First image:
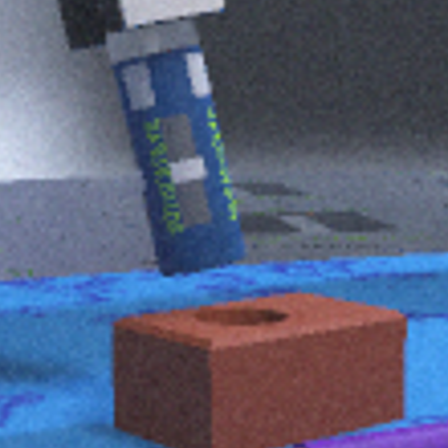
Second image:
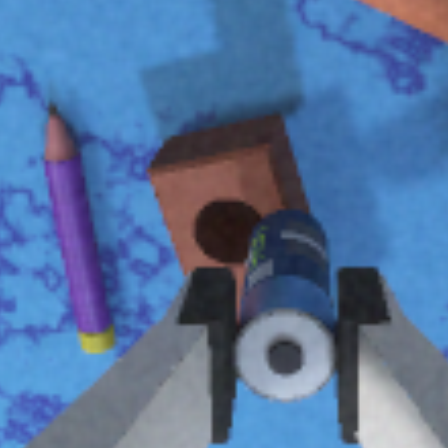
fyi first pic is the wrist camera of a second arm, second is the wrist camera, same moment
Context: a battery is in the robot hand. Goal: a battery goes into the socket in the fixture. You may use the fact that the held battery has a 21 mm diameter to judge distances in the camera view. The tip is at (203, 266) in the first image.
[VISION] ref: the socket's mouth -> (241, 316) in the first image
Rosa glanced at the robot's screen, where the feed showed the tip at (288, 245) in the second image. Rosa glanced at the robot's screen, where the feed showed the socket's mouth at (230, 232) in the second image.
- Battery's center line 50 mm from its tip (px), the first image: (157, 59)
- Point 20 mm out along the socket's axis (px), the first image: (240, 228)
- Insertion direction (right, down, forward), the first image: [0.03, 0.97, 0.25]
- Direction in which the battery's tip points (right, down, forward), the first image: [0.22, 0.95, 0.20]
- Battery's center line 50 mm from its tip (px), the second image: (286, 317)
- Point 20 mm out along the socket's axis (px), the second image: (217, 267)
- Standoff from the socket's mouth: 9.2 mm
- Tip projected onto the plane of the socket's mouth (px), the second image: (292, 229)
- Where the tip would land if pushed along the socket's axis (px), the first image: (204, 304)
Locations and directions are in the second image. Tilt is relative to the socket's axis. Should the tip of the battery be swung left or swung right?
It should be swung right.
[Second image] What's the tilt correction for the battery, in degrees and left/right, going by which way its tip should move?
3° right
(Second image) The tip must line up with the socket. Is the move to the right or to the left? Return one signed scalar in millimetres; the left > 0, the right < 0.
+16.6
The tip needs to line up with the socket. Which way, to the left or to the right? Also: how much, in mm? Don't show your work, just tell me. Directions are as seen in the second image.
Left, 16.6 mm
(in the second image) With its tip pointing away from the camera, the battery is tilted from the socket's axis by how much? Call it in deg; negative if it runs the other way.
+11
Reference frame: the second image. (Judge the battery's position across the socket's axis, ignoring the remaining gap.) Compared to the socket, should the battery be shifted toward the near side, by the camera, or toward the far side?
Toward the far side, 6.7 mm.
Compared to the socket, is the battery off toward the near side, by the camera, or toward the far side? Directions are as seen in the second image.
Toward the near side, 6.7 mm.
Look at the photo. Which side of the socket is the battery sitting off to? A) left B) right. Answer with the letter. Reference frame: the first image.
A
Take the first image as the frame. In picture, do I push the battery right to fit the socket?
Yes
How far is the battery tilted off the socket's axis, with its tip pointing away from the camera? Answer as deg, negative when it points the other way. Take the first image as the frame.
-1
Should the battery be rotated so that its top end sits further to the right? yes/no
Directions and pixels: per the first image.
yes
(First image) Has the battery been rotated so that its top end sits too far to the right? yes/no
no
